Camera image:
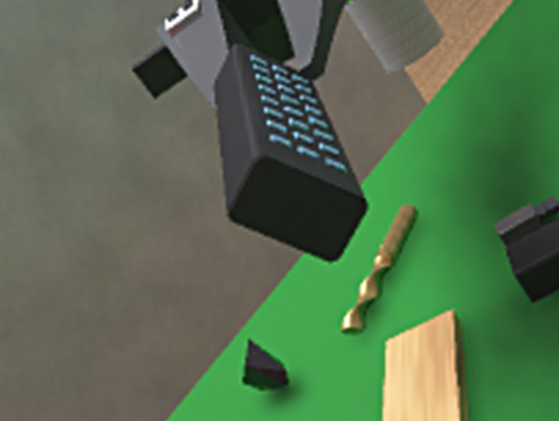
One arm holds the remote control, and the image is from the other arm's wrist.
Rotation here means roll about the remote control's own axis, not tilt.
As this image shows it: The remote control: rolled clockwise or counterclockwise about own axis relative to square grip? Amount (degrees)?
counterclockwise, 30 deg
